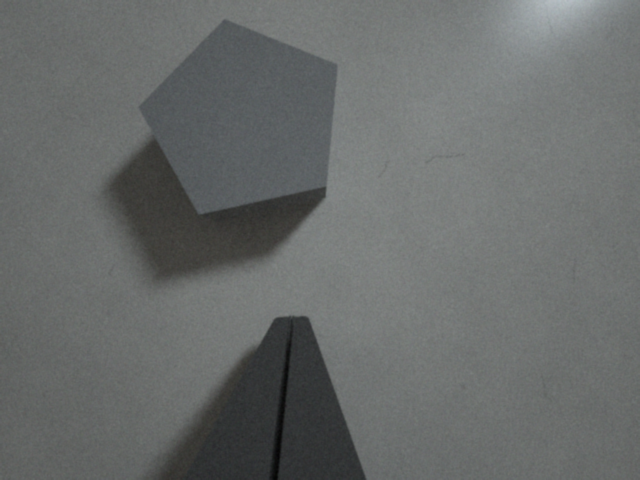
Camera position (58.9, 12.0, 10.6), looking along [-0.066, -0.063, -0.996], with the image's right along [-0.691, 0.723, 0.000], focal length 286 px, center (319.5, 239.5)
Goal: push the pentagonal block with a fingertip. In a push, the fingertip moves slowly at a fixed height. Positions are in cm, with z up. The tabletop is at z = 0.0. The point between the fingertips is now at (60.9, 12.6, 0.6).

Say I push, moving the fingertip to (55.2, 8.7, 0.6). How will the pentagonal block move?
It slides, and turns counterclockwise by about 30° (seen from above).
